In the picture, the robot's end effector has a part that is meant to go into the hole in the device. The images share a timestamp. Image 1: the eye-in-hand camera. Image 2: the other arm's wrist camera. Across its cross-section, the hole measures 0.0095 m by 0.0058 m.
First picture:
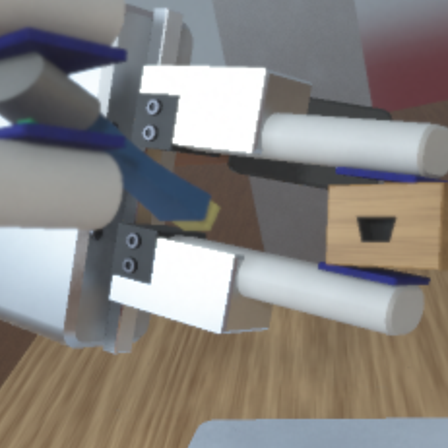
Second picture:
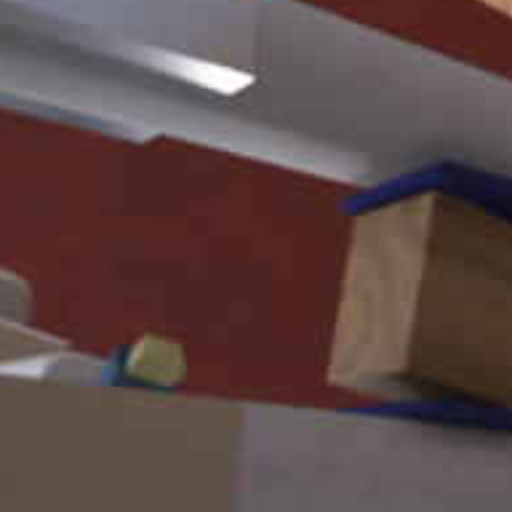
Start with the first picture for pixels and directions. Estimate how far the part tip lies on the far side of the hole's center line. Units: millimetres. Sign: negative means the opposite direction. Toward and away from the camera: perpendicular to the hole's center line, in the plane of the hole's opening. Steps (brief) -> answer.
Leading end at (200, 219), hole at (375, 229)
Gap along the axis ≈ 63.4 mm
Pushed straight in, it lands at (350, 229)
Its miss has a component of 25.5 px to the far side
Scale that way ≈ 3.84 px/mm
Offset = 25.5 / 3.84 = 6.6 mm
Final answer: 6.6
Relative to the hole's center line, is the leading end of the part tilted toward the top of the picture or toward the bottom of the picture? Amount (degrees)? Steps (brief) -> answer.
Leading end at (200, 219)
50 mm back along its center line: (39, 101)
If it were straight, that would be at (16, 207)
The difference has a component of 108.5 px toward the top of the picture
At about 6.08 px/mm, that's 108.5 / 6.08 = 17.8 mm
Its rear end leans asin(17.8 / 50) = 21° that way, so its leading end points toward the bottom of the picture
Final answer: down, 21 degrees
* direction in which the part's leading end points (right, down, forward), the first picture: [0.67, 0.37, 0.64]
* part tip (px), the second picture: (164, 352)
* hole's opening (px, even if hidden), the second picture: (425, 321)
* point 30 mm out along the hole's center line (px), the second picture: (301, 344)
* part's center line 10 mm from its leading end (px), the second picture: (138, 377)
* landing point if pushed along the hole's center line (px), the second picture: (384, 305)
